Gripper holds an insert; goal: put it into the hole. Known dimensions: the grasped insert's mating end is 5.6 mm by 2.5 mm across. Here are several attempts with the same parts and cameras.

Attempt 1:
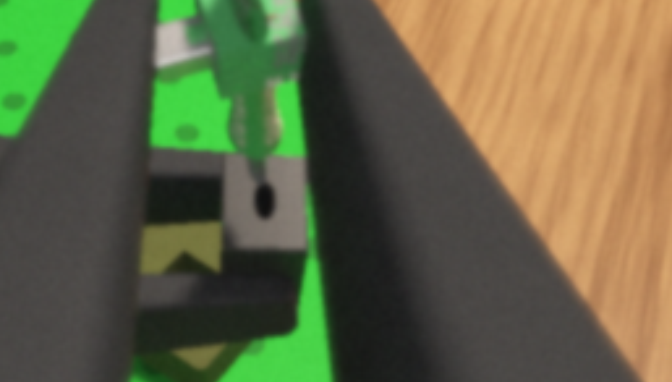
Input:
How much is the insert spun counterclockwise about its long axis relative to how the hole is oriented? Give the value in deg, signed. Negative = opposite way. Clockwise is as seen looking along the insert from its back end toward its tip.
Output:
17

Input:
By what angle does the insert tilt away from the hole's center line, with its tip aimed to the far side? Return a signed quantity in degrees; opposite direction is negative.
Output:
8

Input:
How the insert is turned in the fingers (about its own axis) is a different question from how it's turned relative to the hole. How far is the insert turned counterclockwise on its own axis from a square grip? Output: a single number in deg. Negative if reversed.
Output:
17
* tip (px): (256, 168)
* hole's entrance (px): (264, 200)
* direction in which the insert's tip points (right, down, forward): [0.08, 0.48, 0.87]

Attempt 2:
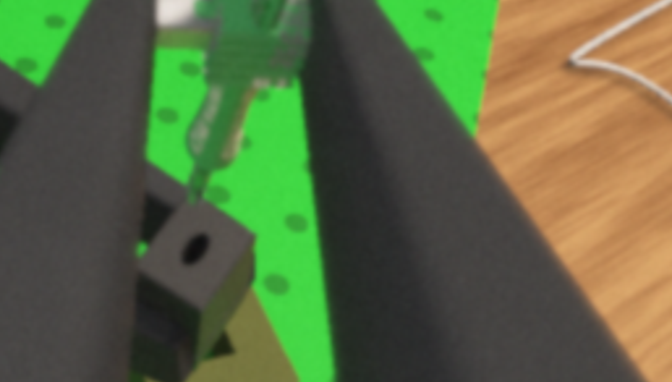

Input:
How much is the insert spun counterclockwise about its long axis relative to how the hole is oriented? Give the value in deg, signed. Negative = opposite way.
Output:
36

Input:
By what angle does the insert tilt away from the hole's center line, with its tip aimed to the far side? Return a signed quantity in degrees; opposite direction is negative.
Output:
6

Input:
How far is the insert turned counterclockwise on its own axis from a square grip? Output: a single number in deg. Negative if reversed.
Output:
4

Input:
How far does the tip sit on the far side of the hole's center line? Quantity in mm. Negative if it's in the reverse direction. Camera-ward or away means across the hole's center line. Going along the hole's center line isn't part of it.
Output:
-1
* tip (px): (195, 189)
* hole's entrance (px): (195, 249)
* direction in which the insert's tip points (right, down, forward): [-0.13, 0.55, 0.83]

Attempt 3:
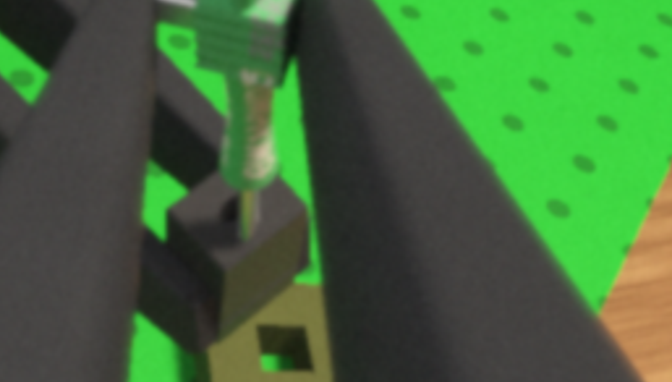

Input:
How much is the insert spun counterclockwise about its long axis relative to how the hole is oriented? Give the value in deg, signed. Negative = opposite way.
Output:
31

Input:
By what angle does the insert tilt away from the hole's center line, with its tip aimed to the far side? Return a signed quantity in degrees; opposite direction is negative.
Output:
1

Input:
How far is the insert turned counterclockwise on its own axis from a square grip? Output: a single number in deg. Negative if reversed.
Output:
-17

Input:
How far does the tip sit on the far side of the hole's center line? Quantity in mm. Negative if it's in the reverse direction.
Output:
-4
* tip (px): (248, 224)
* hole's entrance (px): (237, 206)
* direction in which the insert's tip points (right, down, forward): [0.04, 0.66, 0.75]

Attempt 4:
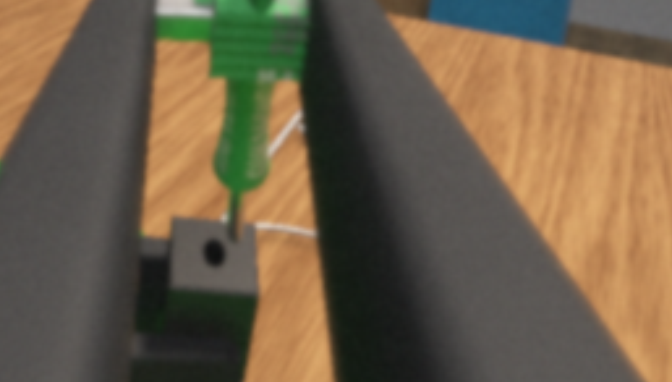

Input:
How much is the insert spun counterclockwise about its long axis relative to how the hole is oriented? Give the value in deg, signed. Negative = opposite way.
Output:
0

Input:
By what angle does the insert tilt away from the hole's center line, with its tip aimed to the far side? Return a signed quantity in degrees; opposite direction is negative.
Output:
21

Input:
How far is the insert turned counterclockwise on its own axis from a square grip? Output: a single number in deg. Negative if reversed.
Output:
0

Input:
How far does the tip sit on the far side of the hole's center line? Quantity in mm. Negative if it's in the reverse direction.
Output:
-6
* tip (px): (234, 226)
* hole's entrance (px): (214, 252)
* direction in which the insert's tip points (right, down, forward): [-0.02, 0.67, 0.74]
